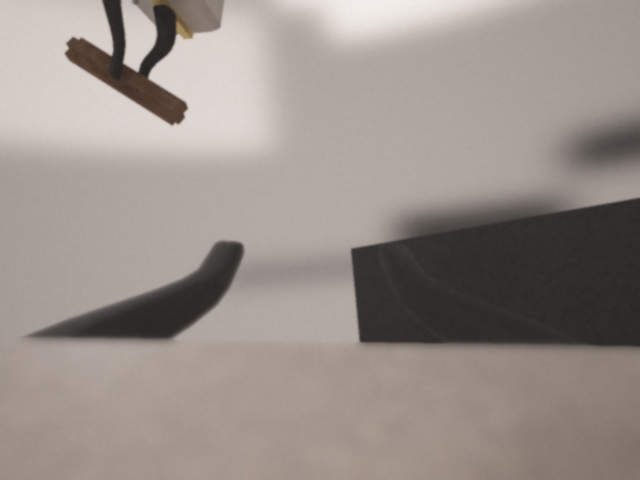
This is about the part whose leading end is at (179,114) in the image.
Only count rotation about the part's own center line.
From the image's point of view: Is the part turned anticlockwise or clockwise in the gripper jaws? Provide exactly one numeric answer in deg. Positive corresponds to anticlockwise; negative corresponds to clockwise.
-16

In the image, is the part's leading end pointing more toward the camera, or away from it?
Toward
